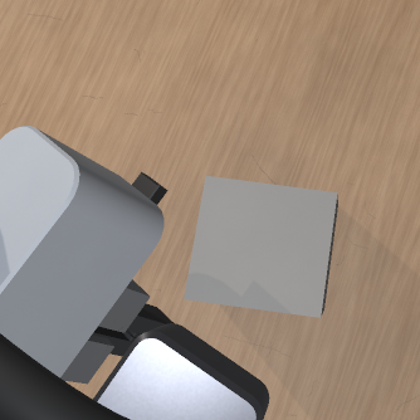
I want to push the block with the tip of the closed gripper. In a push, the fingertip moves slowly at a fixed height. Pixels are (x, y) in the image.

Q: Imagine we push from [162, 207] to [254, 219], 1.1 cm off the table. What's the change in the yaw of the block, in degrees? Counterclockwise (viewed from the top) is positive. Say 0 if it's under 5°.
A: -26
